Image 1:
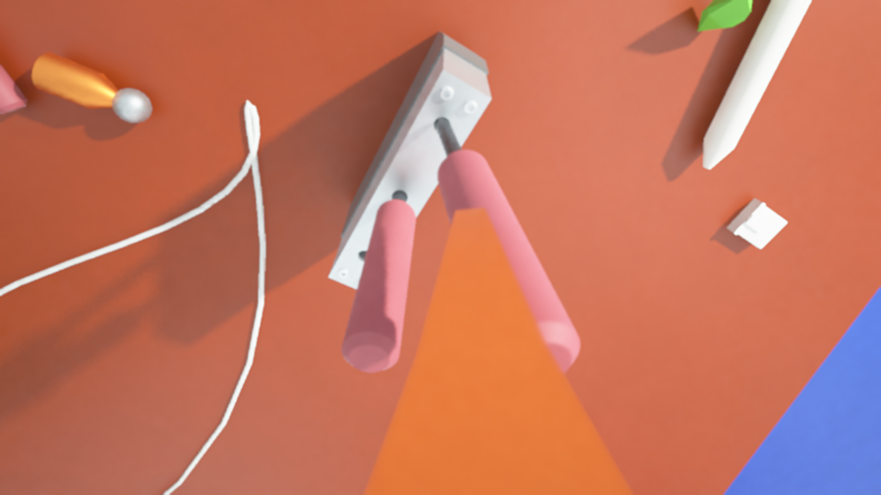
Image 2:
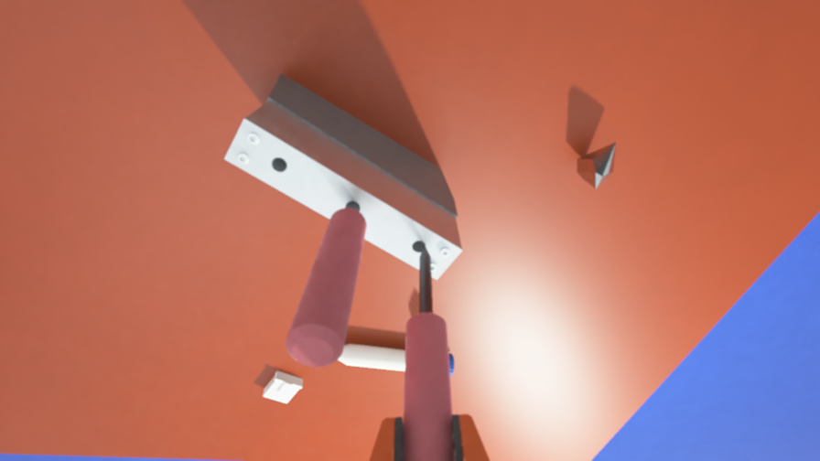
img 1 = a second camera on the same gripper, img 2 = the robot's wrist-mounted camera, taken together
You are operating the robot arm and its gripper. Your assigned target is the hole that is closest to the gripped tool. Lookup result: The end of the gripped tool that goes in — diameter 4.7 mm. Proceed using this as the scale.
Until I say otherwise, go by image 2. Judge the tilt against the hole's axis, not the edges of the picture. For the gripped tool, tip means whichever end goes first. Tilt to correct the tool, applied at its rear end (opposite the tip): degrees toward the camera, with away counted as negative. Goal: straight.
9°

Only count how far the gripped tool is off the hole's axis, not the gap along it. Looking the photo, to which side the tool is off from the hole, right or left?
Right

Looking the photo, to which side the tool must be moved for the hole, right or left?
Left

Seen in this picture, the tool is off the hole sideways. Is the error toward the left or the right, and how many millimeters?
Toward the right, 2 mm
